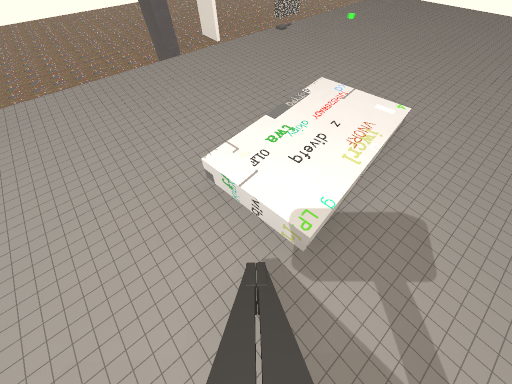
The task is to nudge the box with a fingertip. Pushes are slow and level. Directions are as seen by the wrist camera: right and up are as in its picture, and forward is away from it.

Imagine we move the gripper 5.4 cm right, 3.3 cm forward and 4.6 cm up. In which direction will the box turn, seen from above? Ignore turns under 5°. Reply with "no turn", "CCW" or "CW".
CCW
